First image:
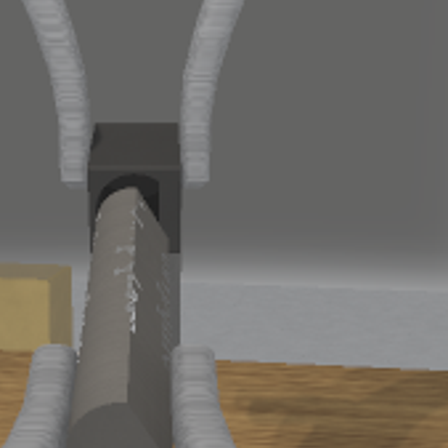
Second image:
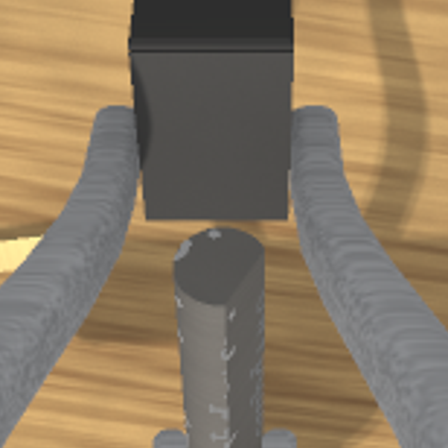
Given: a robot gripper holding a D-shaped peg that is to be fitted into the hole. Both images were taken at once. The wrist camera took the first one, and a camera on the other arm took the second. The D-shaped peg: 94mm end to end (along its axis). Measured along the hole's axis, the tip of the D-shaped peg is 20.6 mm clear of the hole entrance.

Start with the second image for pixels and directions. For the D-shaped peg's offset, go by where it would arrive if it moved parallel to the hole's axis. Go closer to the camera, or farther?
Farther.
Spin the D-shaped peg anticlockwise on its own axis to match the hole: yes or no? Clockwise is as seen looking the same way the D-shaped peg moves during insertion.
No
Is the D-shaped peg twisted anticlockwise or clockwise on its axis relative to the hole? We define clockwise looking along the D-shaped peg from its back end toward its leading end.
Anticlockwise
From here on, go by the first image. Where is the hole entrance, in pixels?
(134, 211)
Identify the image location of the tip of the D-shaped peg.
(133, 223)
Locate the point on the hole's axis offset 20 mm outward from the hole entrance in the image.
(133, 242)
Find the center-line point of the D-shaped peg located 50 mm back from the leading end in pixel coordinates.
(129, 320)
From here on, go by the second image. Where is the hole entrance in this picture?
(218, 168)
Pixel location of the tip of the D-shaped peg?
(221, 265)
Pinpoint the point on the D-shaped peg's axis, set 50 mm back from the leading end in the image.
(225, 409)
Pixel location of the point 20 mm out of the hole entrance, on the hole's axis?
(220, 241)
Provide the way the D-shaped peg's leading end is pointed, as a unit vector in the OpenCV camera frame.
[0.00, -0.74, -0.68]
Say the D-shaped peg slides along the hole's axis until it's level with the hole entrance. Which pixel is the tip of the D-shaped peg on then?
(219, 190)
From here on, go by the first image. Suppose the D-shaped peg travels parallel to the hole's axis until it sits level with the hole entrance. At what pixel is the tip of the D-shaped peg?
(135, 193)
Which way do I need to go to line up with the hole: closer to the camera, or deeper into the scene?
Deeper into the scene.
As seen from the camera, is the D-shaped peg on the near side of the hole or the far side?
near
